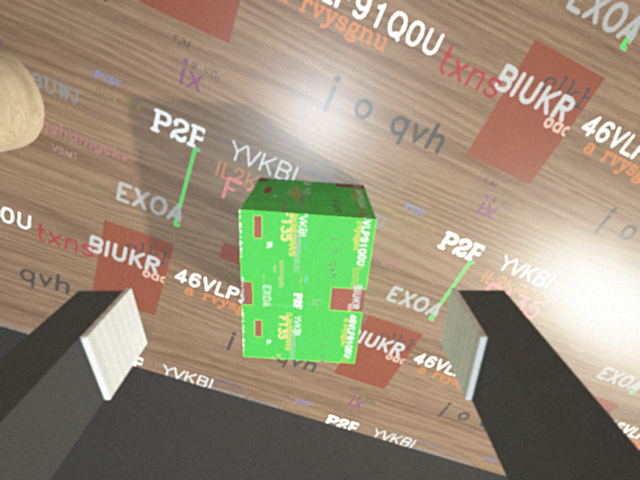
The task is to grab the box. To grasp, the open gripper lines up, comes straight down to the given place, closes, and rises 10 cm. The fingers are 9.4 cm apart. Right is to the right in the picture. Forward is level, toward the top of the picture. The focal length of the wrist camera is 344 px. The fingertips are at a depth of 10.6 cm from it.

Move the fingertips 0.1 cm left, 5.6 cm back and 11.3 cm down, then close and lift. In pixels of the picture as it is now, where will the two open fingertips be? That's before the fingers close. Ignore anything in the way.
(237, 278) and (377, 277)

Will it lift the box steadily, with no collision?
Yes
